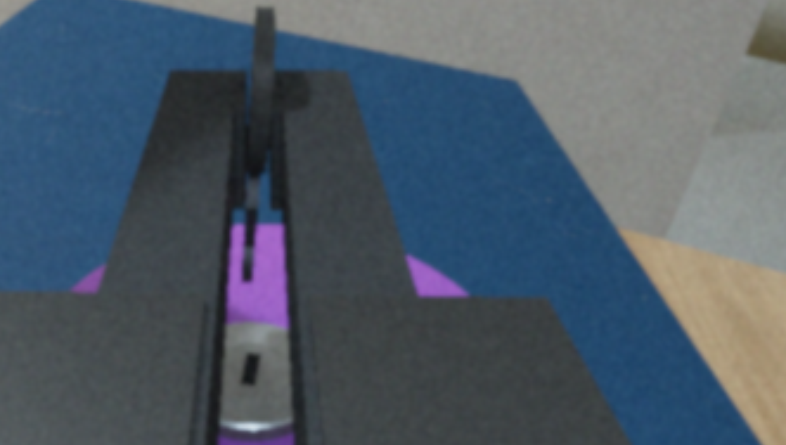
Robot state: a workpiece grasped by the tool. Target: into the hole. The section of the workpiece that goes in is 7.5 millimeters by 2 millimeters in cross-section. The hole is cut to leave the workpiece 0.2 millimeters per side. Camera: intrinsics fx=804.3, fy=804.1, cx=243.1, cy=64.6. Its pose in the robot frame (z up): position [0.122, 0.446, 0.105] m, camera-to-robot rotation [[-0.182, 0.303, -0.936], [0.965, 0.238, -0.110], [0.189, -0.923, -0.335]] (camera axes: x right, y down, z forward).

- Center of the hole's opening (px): (250, 369)
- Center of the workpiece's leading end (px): (246, 279)
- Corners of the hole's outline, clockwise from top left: (246, 352), (261, 354), (255, 386), (240, 384)
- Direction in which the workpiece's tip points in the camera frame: [-0.06, 0.95, 0.32]
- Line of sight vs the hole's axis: 51°
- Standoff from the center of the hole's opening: 8.7 mm
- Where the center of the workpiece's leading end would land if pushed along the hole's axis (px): (246, 320)
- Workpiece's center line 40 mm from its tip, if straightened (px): (250, 64)
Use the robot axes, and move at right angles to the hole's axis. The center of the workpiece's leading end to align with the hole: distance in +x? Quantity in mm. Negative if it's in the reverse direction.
+12.5
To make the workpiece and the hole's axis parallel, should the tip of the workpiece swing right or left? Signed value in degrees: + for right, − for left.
+3
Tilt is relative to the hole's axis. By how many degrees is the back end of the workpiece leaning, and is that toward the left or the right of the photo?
3°, toward the right.
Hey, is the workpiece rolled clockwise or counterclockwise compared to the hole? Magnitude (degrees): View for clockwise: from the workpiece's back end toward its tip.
Counterclockwise, 7°
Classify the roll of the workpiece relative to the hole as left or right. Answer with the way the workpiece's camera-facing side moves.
Right
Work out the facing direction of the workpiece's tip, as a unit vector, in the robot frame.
[0.00, 0.13, -0.99]
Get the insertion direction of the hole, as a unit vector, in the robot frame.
[-0.01, 0.18, -0.98]
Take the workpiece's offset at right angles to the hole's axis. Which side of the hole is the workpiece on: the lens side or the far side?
the far side
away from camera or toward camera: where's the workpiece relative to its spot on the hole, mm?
away from camera, 12.8 mm
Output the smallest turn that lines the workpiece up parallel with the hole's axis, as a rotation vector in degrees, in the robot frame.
[3, 0, 0]
